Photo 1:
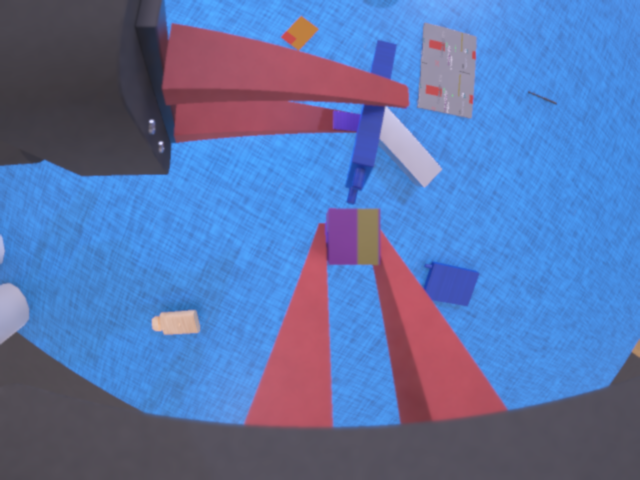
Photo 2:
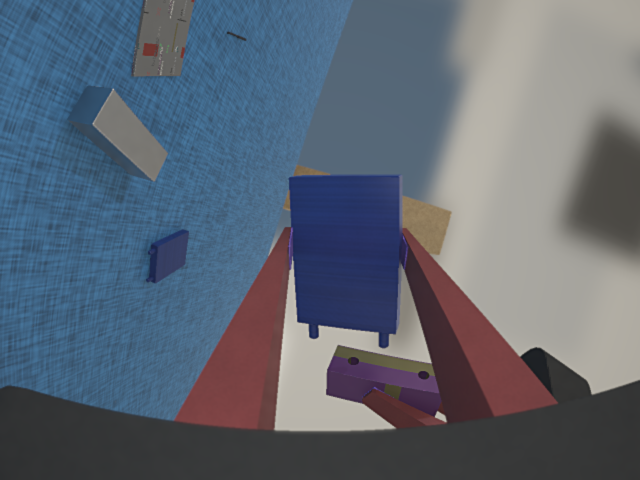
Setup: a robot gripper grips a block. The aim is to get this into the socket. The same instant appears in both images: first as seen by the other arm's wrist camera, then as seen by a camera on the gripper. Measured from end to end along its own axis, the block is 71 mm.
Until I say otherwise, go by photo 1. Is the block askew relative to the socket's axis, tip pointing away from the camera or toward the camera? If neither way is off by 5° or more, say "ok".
Toward
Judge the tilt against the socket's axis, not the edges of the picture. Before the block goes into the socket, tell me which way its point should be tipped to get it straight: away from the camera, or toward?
Away
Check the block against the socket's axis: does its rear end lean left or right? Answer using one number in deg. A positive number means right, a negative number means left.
12
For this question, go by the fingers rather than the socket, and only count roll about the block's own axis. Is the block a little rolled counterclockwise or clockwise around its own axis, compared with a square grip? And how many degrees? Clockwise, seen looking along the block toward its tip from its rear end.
Clockwise, 20°
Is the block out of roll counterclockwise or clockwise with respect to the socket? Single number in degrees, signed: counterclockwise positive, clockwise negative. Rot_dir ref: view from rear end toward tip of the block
-1
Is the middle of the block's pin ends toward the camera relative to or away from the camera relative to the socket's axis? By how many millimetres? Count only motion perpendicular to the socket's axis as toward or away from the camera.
Away, 20.0 mm
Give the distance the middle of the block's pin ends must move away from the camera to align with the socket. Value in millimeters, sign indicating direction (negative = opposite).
-20.0
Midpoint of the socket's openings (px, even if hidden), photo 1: (349, 211)
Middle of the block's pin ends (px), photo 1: (353, 197)
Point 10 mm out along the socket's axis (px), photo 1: (349, 186)
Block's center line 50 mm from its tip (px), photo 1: (373, 100)
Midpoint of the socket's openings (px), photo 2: (388, 368)
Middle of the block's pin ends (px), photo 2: (347, 342)
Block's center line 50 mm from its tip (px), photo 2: (346, 230)
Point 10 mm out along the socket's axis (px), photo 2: (391, 352)
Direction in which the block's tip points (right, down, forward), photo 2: [0.04, 0.97, 0.24]
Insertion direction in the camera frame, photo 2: [0.00, 0.88, 0.47]
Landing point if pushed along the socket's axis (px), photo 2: (347, 353)
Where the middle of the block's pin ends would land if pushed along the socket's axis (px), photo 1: (353, 213)
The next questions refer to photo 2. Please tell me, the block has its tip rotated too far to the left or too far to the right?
Too far to the right.
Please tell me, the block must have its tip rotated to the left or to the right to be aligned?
To the left.
